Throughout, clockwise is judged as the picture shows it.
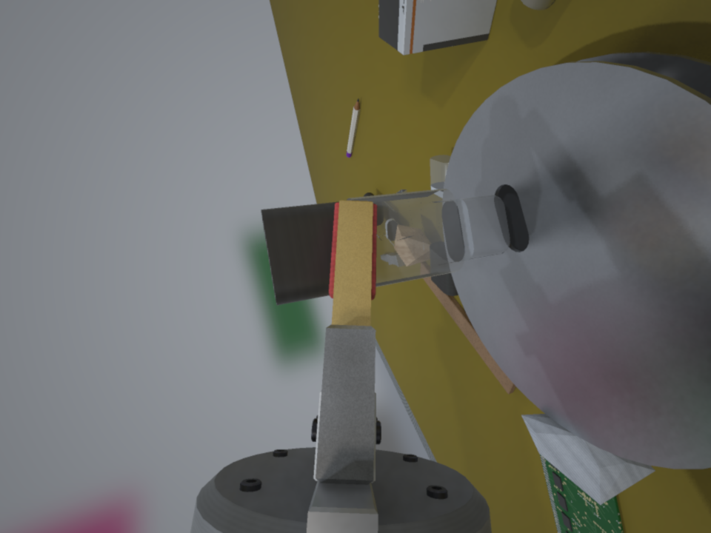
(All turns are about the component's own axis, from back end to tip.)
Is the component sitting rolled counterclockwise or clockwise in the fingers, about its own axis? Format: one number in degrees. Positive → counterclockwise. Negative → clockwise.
-20
